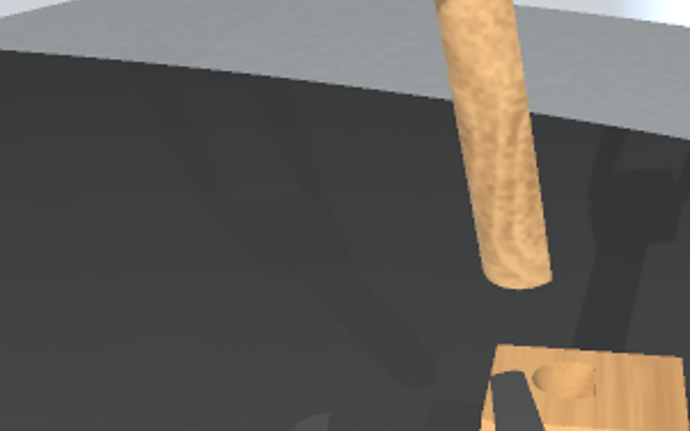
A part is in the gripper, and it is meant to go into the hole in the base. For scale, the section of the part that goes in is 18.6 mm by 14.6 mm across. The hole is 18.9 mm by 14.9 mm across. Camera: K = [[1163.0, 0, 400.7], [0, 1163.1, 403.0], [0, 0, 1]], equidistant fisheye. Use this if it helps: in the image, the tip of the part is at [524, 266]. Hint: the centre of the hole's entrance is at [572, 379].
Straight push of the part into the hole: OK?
No. Swing the part's top 8° to the right and 15° further from the camera, pivoting on its bottom. Roll it 10° clockwise, as seen from its top. Shift the part 12.2 mm to the right. Then slide it straight in.

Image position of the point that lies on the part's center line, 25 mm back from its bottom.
[510, 172]

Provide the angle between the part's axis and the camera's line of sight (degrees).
54°

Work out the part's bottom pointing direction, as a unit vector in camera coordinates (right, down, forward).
[0.18, 0.72, 0.67]

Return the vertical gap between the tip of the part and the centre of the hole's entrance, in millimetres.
28.0 mm

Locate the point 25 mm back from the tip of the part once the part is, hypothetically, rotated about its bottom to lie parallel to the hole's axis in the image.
[528, 159]

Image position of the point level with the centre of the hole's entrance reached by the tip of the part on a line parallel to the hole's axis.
[520, 377]
